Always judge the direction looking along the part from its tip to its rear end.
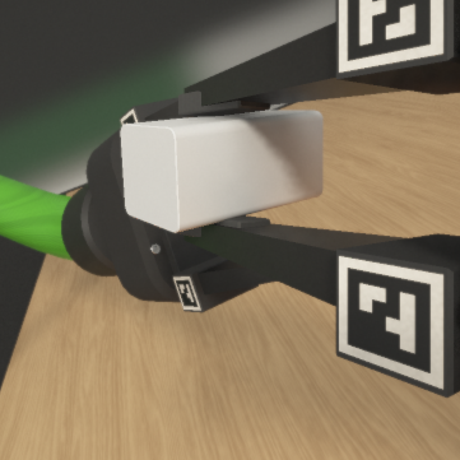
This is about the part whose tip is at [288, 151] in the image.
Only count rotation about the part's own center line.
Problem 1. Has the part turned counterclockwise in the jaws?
Yes

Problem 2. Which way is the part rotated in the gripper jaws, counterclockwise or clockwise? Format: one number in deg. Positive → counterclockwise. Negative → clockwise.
6
